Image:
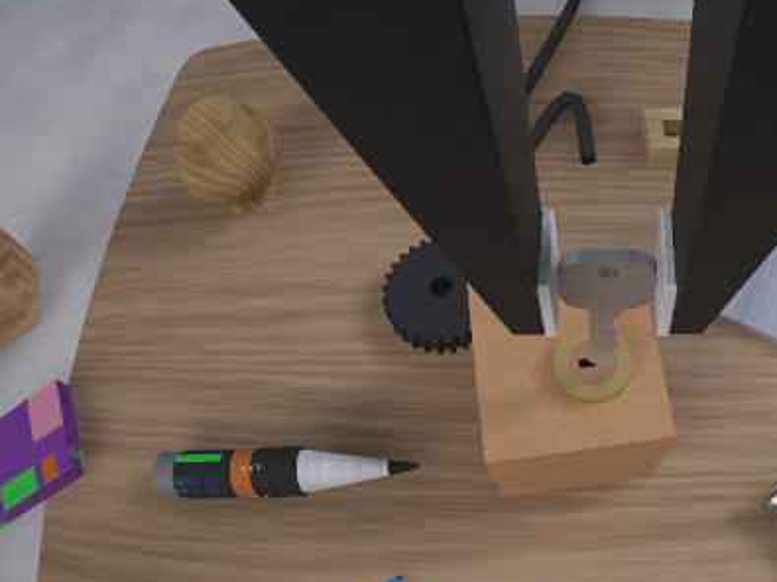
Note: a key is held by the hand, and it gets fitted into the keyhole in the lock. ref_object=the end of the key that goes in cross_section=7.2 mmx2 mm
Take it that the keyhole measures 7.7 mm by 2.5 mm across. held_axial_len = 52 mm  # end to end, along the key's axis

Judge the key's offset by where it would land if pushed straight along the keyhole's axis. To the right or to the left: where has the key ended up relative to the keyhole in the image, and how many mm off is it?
To the right, 3 mm
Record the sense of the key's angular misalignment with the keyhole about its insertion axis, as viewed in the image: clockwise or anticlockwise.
clockwise
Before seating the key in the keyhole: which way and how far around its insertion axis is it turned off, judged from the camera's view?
clockwise 10°
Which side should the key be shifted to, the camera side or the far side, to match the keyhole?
The far side, 2 mm.
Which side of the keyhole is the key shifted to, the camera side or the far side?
The camera side, 2 mm.
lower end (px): [602, 362]
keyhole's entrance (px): [593, 362]
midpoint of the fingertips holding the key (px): [607, 299]
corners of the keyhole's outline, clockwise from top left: [578, 359], [606, 356], [608, 364], [579, 368]
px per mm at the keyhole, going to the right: 3.7
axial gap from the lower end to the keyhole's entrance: 6 mm
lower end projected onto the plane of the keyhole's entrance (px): [601, 371]
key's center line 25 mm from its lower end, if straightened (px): [609, 320]
